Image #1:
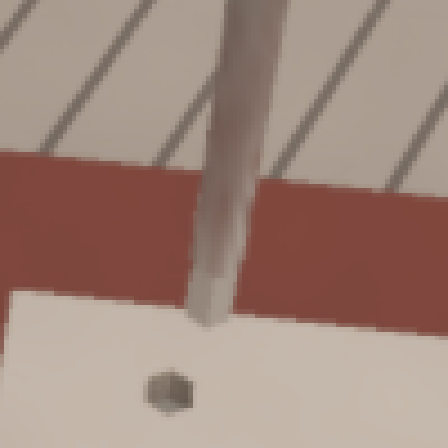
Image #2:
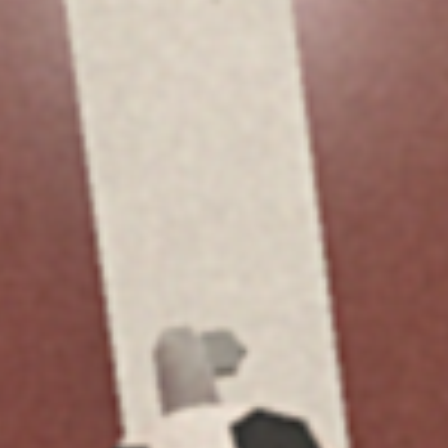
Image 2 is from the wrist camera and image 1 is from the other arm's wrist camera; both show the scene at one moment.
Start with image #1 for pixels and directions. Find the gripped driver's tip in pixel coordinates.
(208, 308)
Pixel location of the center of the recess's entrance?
(169, 392)
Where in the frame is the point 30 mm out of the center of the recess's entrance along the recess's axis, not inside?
(192, 220)
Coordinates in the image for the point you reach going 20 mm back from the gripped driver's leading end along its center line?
(226, 195)
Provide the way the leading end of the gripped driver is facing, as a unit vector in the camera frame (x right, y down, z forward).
[0.01, 0.49, 0.87]
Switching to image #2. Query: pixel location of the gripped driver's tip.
(178, 349)
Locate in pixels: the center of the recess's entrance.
(218, 354)
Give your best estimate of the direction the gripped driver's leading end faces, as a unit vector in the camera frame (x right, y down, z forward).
[-0.05, -0.13, 0.99]
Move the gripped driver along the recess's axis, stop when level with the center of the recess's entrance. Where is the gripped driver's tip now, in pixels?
(179, 331)
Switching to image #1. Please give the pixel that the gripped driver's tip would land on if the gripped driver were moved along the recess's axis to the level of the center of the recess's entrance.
(199, 365)
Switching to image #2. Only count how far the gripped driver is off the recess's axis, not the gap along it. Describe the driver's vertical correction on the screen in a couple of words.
Move it down
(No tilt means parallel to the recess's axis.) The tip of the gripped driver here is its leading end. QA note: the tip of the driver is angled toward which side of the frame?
Left
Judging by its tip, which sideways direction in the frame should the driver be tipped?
Right
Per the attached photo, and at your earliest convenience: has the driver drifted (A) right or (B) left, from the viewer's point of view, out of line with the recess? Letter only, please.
B
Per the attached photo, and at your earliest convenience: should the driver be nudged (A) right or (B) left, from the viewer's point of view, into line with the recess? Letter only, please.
A
